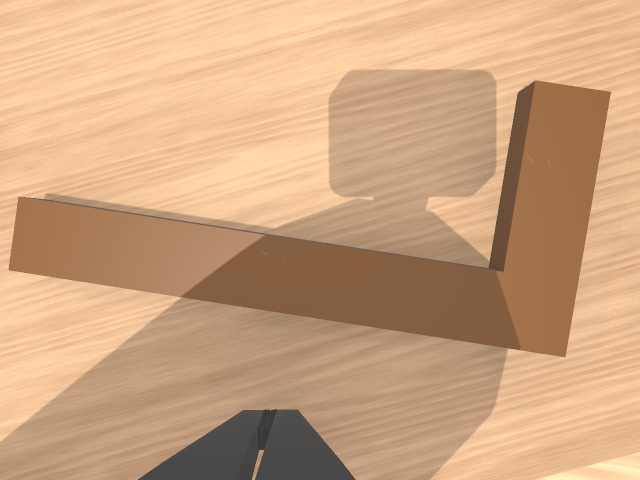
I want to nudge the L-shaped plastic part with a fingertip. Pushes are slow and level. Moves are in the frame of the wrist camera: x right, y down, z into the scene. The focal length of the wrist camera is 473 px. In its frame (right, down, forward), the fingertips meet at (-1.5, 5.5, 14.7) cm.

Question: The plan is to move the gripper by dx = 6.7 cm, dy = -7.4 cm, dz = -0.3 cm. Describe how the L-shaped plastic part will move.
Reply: It slides, and turns counterclockwise by about 20° (seen from above).
